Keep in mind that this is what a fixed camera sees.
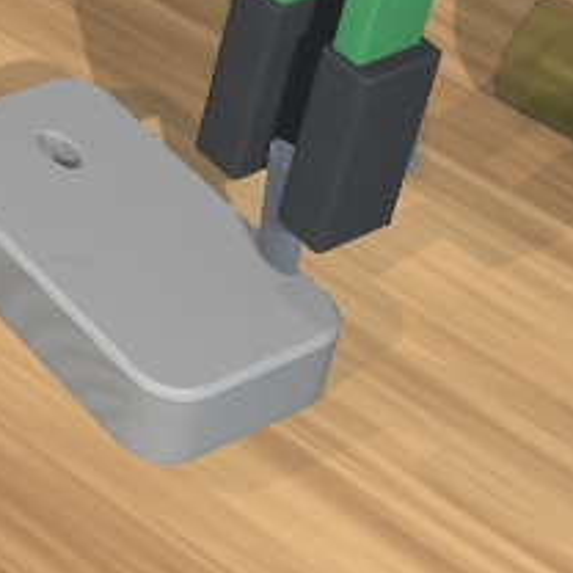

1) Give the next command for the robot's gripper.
Tilt the grasped piece's top 4.7° right and 17.6° away from the camera, pivoting on its tip. Move the grasped piece 36 mm left and 15 mm away from the camera. Then guide it straight in.
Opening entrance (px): (60, 149)
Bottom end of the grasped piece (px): (277, 255)
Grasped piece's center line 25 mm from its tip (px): (290, 163)
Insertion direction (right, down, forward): [-0.09, 0.82, 0.57]
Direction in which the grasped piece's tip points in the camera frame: [0.07, 0.64, 0.77]
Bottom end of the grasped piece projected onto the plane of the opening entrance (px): (275, 264)
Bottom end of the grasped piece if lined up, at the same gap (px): (62, 140)
